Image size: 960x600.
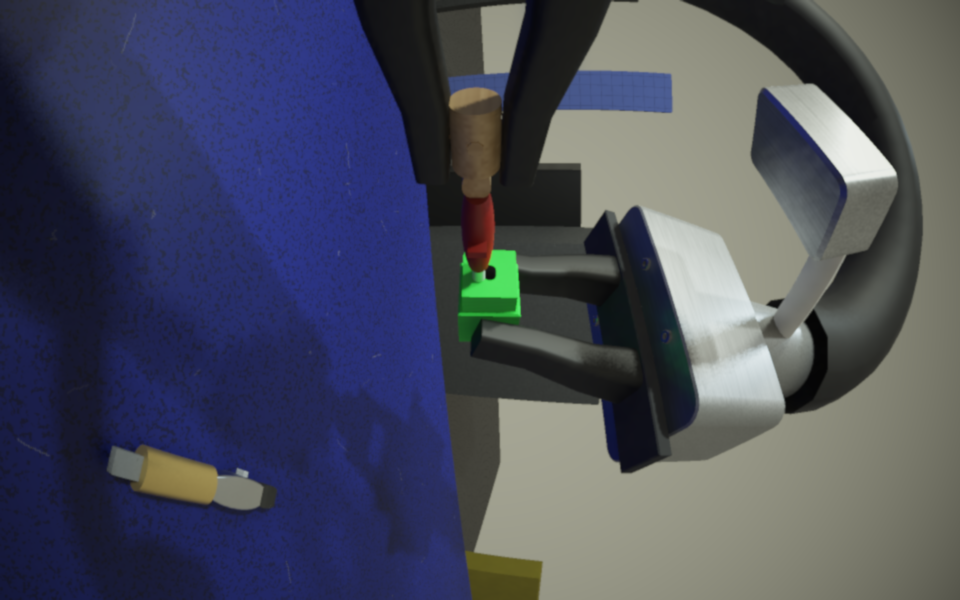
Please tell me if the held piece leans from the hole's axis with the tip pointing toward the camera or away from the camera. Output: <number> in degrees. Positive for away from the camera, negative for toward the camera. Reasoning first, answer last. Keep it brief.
Tip at [478, 275]
50 mm back along its center line: [475, 139]
If it were straight, that would be at [481, 144]
The difference has a component of 5.1 px away from the camera
At about 2.13 px/mm, that's 5.1 / 2.13 = 2.4 mm
Its tail end leans asin(2.4 / 50) = 3° that way, so its tip points toward the camera
=> -3
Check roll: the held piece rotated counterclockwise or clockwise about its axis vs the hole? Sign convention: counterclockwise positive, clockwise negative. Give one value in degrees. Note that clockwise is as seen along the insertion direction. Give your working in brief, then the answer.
Across its tip, its midline runs from [472, 275] to [485, 275]
Matched to the hole, that would run from [472, 275] to [485, 275]
So it's rolled about 0°
=> 0
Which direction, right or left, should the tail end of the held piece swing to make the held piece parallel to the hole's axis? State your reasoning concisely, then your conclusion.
Tip at [478, 275]
50 mm back along its center line: [475, 139]
If it were straight, that would be at [481, 144]
The difference has a component of 6.2 px left
At about 4.09 px/mm, that's 6.2 / 4.09 = 1.5 mm
Its tail end leans asin(1.5 / 50) = 2° that way, so its tip points right
=> right
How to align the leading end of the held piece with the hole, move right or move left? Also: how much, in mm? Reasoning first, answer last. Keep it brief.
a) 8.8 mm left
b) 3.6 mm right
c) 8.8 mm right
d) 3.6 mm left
Tip at [478, 275], hole at [489, 272]
Gap along the axis ≈ 0.3 mm
Pushed straight in, it lands at [478, 275]
Its miss has a component of 10.9 px left
Scale that way ≈ 3.04 px/mm
Offset = 10.9 / 3.04 = 3.6 mm
=> b
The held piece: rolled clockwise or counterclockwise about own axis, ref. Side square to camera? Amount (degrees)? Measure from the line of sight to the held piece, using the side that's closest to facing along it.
clockwise, 2°
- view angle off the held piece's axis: 42°
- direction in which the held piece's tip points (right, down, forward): [0.01, 0.63, 0.78]
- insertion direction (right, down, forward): [-0.02, 0.59, 0.81]
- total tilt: 3°
